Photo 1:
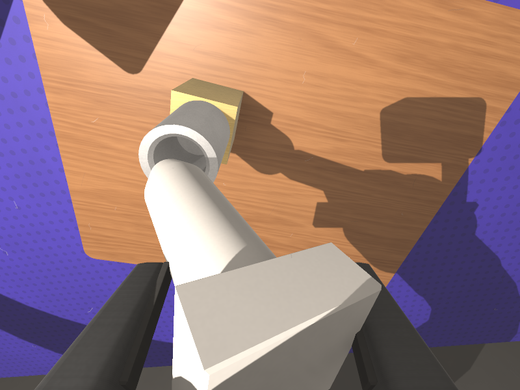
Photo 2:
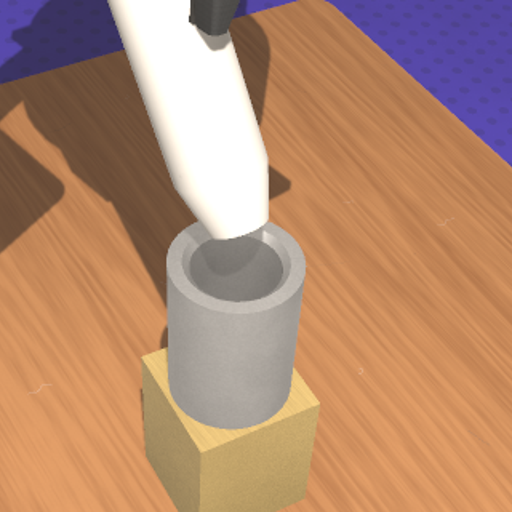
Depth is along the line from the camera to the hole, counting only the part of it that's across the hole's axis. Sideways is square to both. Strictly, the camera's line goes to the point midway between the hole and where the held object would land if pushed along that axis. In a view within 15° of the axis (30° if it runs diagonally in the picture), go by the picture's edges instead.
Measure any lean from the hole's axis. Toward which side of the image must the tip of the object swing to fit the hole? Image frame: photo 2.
Left
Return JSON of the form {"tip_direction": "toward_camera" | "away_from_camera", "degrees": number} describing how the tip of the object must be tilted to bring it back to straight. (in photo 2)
{"tip_direction": "away_from_camera", "degrees": 23.1}
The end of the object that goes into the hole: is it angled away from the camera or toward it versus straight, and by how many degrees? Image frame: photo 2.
Toward the camera, 23.1°
